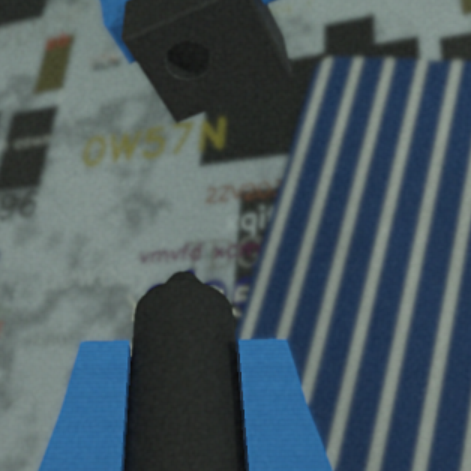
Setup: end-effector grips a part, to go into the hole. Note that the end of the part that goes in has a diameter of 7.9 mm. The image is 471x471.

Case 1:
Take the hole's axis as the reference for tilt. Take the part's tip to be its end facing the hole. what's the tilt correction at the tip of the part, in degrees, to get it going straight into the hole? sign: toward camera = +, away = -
+3°
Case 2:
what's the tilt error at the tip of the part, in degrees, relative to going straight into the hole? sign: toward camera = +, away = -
-3°
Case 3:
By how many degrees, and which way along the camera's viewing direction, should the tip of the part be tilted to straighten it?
3° toward the camera
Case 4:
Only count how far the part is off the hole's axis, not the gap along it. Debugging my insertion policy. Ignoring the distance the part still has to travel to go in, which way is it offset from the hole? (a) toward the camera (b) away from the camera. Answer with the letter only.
a
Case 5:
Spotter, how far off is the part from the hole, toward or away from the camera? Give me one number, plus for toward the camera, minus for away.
+2.0 mm
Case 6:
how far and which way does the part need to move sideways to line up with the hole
1.3 mm right
